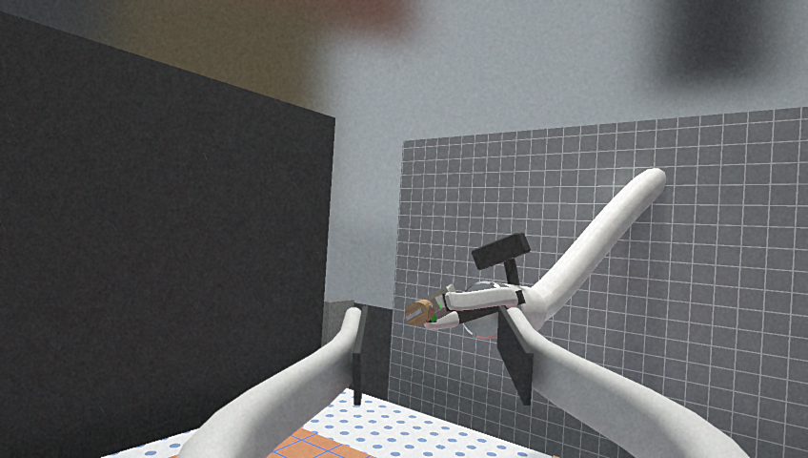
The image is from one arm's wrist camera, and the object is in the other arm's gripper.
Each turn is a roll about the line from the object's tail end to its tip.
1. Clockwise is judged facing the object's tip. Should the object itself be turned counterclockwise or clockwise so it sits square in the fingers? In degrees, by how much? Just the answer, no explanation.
Clockwise, 7.9°
